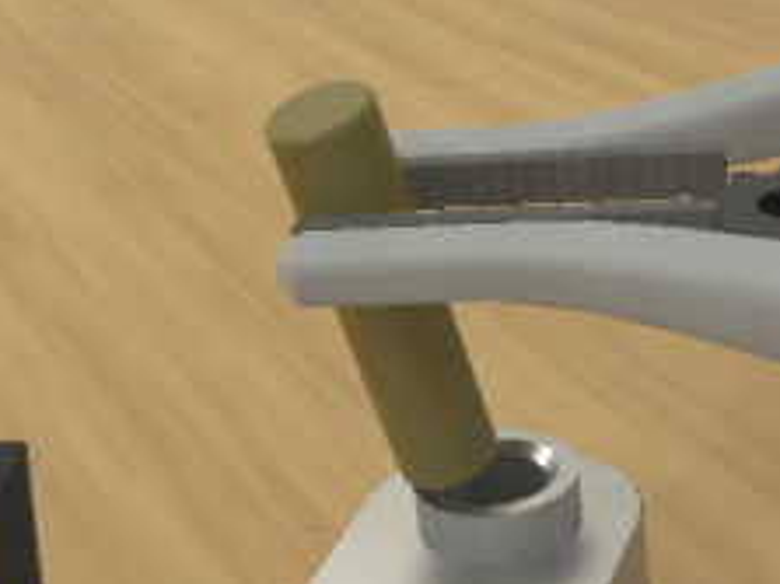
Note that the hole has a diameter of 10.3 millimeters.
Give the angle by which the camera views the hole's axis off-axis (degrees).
59°
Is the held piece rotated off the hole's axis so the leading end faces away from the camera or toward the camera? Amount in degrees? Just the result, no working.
away, 6°
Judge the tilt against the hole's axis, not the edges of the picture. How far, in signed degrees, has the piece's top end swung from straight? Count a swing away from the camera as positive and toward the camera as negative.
-6°
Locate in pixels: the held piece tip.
[449, 458]
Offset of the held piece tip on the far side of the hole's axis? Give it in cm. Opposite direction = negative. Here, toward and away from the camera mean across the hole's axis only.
0.1
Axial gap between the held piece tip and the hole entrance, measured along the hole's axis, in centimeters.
0.1 cm
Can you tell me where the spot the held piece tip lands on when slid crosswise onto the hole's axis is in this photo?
[493, 459]
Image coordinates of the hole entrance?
[494, 471]
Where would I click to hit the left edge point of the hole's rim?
[442, 478]
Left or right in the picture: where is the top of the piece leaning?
Left
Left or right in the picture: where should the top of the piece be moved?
Right
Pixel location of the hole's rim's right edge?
[547, 464]
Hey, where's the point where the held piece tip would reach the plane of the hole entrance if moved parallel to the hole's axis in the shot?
[451, 470]
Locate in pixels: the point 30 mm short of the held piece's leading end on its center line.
[351, 198]
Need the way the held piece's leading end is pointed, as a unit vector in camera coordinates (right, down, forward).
[0.29, 0.76, 0.59]
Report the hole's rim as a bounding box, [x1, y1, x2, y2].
[442, 444, 547, 499]
